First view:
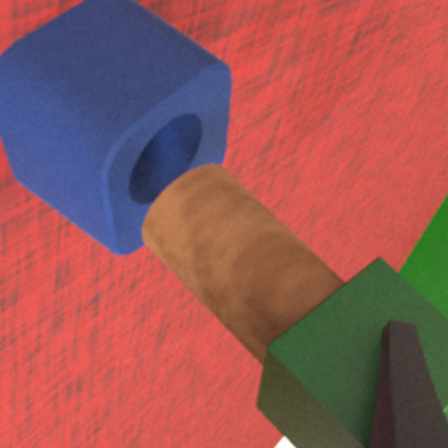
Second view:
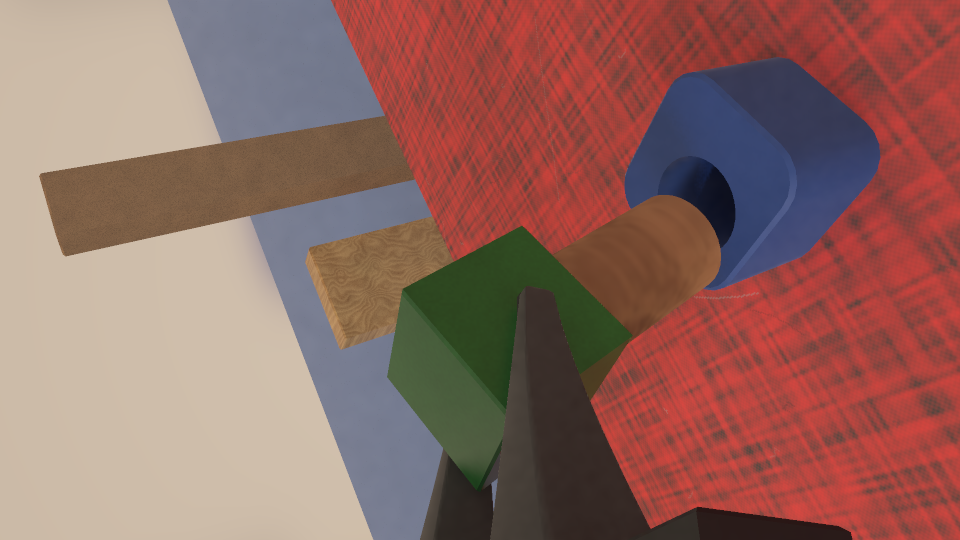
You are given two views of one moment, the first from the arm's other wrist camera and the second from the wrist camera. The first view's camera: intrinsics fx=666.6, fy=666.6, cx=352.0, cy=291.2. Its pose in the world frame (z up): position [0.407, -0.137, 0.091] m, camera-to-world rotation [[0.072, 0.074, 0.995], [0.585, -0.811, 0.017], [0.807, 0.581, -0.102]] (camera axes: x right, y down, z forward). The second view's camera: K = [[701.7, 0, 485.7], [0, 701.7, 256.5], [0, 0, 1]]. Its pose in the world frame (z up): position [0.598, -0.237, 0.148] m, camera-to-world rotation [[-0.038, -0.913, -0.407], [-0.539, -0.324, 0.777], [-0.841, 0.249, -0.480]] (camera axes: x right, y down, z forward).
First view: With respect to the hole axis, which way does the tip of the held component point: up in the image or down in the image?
Up
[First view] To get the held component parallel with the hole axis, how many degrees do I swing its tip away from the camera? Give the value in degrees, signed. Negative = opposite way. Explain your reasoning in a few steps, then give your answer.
If it were straight, the held component would be seen about 69° from end-on
It's seen about 62° from end-on
Its back end leans 69 - 62 = 7° toward the camera, so its tip points away from the camera
=> -7
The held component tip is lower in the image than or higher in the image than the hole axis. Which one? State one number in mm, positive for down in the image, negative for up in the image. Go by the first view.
+5.5
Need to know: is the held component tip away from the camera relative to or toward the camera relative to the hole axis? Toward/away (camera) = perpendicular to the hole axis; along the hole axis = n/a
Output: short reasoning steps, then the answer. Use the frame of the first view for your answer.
The first view: tip at [187, 207], hole at [167, 160]
The second view: tip at [675, 243], hole at [694, 205]
Let g be the gap along the axis, d the offset away from the first view's camera, and s the offset downward in the first view
s ≈ 5.5 mm
In the first view it looks 8.5 mm out along the axis: 0.91 g + 0.42 d - 0.01 s = 8.5
In the second view it looks 6.5 mm across the axis (down is positive): -0.87 d + 0.49 s = 6.5
Solving: g = 11.4 mm, d = -4.4 mm
=> Toward
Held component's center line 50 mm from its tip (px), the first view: [362, 381]
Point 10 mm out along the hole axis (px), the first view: [204, 186]
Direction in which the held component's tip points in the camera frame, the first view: [-0.70, -0.67, 0.23]
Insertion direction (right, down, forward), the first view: [-0.81, -0.58, 0.10]
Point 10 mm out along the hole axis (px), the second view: [662, 215]
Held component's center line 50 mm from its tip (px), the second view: [504, 354]
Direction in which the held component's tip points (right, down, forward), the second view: [0.75, -0.41, 0.53]
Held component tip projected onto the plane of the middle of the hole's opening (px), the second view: [711, 230]
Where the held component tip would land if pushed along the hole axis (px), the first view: [143, 176]
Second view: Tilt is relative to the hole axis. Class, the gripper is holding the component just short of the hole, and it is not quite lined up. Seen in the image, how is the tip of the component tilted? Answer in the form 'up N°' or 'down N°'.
up 10°
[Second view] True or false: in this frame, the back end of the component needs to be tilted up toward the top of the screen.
True
